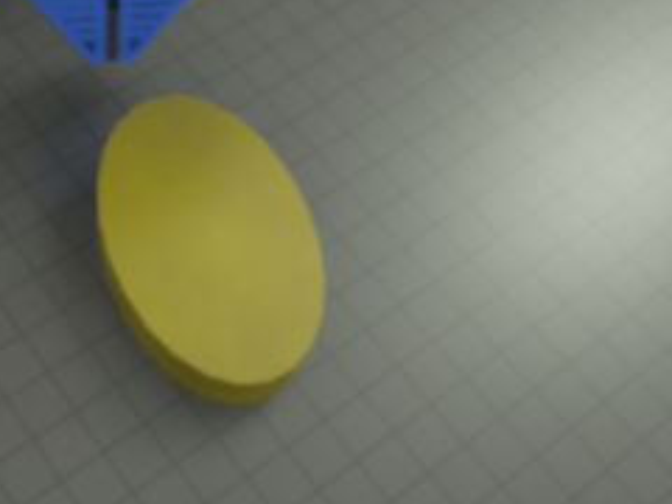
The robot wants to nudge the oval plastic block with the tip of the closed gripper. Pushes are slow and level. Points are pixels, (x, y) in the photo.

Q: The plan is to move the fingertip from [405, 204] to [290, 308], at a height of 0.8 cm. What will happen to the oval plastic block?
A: It slides, and turns clockwise by about 25° (seen from above).
